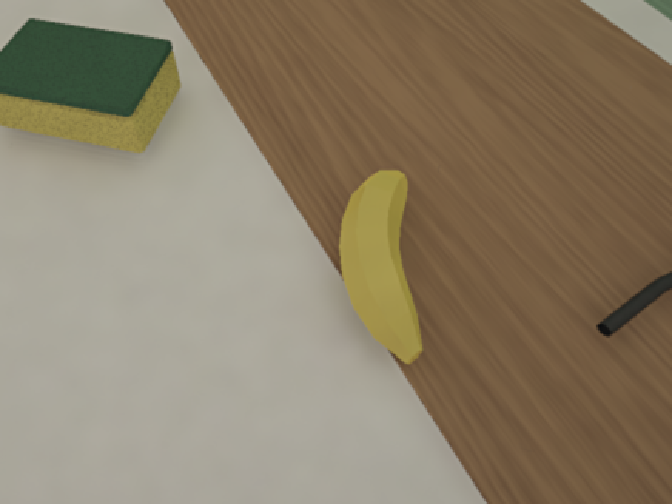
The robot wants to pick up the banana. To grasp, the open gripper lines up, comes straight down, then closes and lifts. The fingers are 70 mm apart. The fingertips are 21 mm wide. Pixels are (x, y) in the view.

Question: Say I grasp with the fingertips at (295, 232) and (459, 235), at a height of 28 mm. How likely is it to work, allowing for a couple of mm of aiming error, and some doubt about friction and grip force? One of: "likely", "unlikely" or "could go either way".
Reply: unlikely
